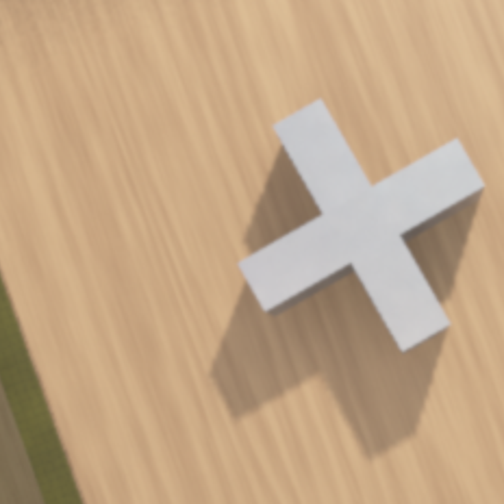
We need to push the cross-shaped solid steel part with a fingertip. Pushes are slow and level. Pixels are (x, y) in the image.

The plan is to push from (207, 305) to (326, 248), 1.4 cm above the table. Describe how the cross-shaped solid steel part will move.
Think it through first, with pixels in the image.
In the image, it goes mostly right.
The center of mass is at (363, 230).
The push's line passes through the center of mass.
Pushing right, through the center of mass, slides it with almost no turn.
Answer: It slides along with almost no turn.
